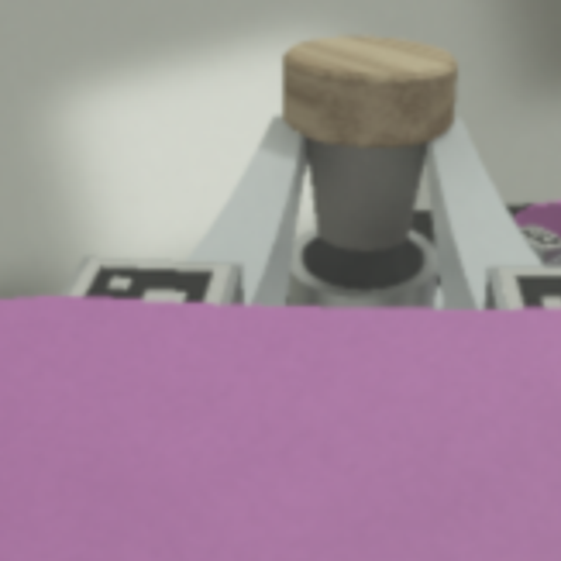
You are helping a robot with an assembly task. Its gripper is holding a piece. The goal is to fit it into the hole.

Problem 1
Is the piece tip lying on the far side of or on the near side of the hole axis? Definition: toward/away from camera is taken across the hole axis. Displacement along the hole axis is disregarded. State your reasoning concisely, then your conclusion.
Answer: Tip at (362, 229), hole at (362, 256)
Gap along the axis ≈ 2.2 mm
Pushed straight in, it lands at (362, 238)
Its miss has a component of 17.3 px to the far side
Scale that way ≈ 2.45 px/mm
Offset = 17.3 / 2.45 = 7.1 mm
Answer: Far side

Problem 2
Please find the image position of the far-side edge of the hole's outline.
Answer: (363, 226)

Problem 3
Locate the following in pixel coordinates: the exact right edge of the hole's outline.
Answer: (425, 257)

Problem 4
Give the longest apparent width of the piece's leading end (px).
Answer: 93 px

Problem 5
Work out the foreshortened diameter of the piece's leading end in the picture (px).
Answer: 39 px

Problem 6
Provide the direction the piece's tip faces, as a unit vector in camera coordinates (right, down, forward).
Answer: [-0.04, 0.94, 0.33]

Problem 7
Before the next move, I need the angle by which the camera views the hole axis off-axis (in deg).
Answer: 59°

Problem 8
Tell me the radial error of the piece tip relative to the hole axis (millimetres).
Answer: 7.0 mm

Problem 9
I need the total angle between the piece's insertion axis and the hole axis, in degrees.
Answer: 4°
